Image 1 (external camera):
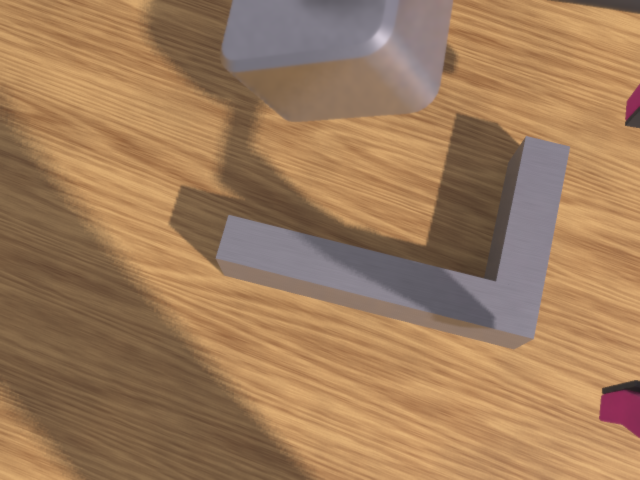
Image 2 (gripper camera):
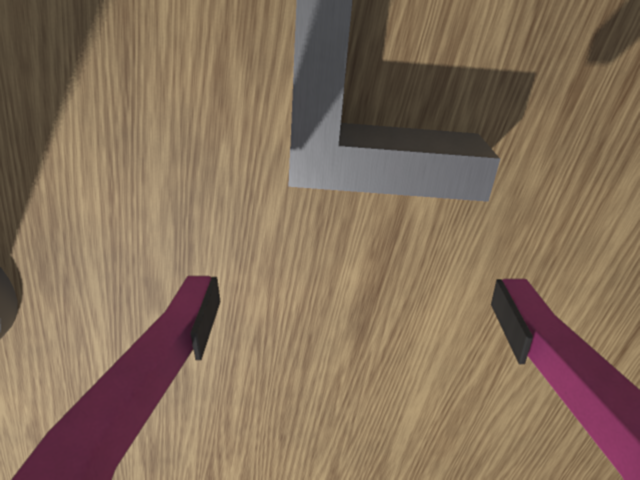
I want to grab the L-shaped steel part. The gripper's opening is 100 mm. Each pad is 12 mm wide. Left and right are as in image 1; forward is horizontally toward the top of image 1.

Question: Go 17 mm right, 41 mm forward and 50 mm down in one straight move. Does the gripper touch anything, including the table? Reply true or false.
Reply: false
